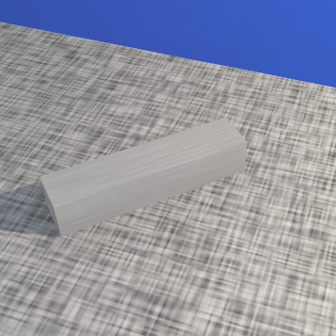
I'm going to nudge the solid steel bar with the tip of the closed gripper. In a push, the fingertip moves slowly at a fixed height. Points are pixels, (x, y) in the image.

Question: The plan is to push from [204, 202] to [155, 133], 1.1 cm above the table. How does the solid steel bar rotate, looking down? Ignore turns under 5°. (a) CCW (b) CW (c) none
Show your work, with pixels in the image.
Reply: In the image, it goes mostly up.
The center of mass is at [148, 173].
The push's line passes right of the center of mass.
Pushing up, right of the center of mass, turns it counterclockwise.
Answer: a
